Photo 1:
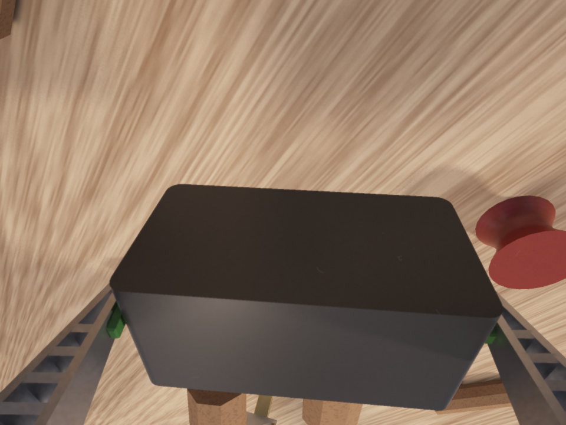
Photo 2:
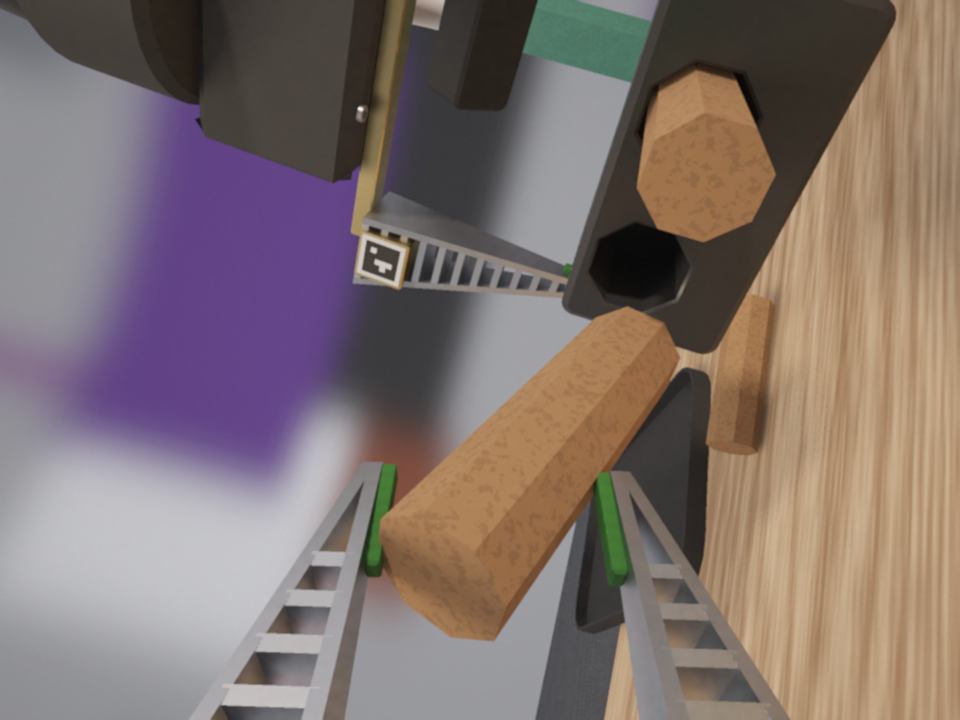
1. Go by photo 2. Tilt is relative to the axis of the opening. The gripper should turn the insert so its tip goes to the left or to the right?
So the tip goes to the left.
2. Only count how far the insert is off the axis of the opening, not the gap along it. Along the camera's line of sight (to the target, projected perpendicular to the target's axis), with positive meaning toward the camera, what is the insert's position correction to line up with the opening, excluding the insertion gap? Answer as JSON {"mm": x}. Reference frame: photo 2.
{"mm": 6.6}
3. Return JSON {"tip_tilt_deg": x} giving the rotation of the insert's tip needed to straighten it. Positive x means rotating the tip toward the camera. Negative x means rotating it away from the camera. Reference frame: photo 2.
{"tip_tilt_deg": 5}
